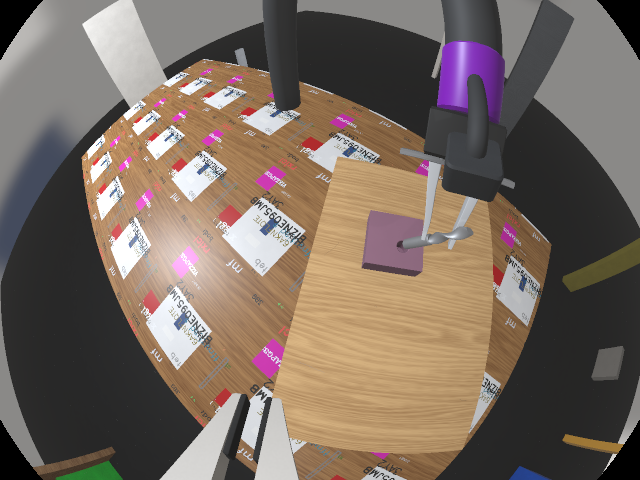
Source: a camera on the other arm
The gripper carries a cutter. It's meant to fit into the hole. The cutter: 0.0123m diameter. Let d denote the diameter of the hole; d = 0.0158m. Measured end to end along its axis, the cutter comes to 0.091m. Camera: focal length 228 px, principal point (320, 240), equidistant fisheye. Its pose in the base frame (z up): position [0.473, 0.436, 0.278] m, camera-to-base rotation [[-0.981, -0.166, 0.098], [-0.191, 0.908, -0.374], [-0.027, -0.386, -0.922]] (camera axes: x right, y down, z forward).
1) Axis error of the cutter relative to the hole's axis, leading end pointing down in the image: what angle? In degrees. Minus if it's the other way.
-13
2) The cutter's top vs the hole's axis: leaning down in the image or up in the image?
down
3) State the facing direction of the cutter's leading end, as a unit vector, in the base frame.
[0.41, -0.15, -0.90]
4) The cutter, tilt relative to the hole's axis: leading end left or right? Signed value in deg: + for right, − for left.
-22
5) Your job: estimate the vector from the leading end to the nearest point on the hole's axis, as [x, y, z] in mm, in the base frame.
[0.3, -0.7, 0.0]
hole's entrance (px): (403, 246)
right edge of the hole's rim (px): (409, 246)
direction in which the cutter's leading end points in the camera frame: [-0.35, 0.14, 0.93]
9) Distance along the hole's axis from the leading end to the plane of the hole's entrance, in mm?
Unclear at this size: probably 0 to 16 mm. A closer look would help.
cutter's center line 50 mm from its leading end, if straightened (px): (421, 225)
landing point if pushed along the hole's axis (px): (403, 247)
